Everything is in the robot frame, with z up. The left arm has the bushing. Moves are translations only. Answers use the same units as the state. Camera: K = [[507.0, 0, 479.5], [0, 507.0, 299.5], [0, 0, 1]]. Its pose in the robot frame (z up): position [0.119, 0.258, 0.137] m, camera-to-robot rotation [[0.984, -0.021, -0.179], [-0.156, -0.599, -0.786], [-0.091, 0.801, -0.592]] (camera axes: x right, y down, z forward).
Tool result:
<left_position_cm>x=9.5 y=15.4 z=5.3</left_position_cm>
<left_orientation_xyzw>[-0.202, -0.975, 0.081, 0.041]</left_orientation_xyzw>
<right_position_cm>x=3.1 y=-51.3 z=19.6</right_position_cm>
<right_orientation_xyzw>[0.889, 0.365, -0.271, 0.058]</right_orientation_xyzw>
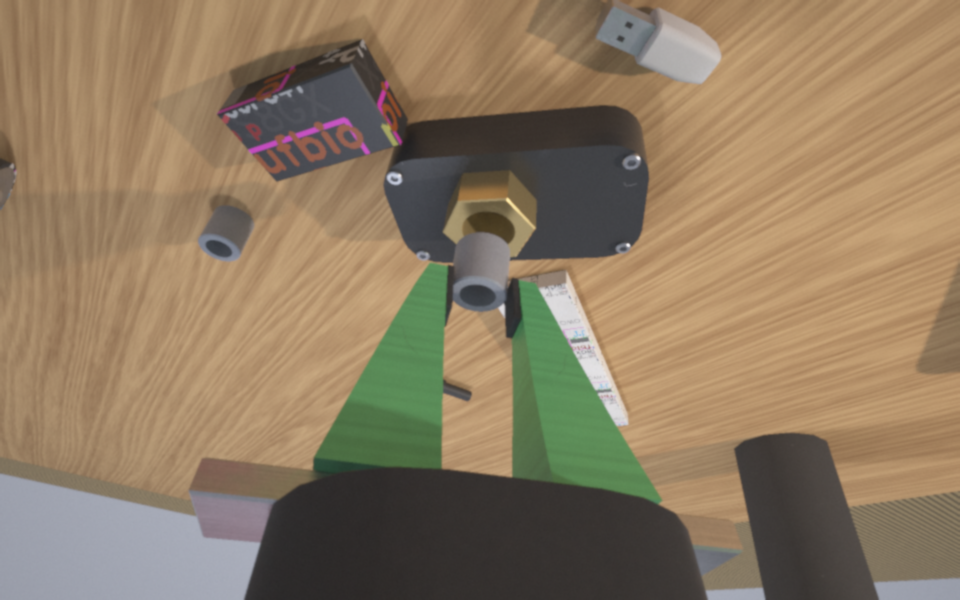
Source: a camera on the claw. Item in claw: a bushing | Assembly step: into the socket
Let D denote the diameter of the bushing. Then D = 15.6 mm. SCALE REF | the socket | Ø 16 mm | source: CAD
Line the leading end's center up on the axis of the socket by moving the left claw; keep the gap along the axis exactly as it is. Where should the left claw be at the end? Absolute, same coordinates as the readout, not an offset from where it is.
x=9.6 y=15.2 z=5.3
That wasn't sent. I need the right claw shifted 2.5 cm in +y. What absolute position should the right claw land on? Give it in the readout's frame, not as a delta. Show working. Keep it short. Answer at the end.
Now at x=3.1 y=-51.3 z=19.6
Move by x=0.0 y=2.5 z=0.0
x: 3.1 + 0.0 = 3.1
y: -51.3 + 2.5 = -48.8
z: 19.6 + 0.0 = 19.6
Answer: x=3.1 y=-48.8 z=19.6
